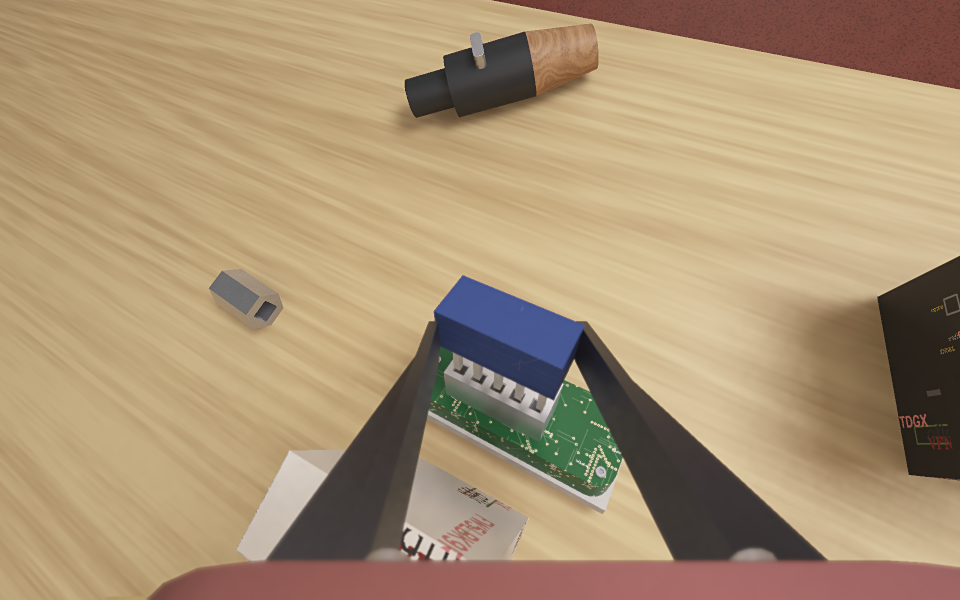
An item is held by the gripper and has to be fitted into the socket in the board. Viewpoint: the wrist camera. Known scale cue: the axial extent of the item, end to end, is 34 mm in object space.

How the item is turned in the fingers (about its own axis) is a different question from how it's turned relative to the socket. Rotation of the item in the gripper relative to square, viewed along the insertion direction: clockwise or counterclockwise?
Clockwise
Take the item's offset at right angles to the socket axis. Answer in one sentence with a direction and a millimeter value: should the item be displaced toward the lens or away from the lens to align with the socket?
It should be displaced 5.6 mm away from the lens.
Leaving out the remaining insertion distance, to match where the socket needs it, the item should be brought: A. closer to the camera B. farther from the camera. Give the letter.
B
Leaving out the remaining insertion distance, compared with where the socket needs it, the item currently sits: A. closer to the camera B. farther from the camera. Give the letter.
A
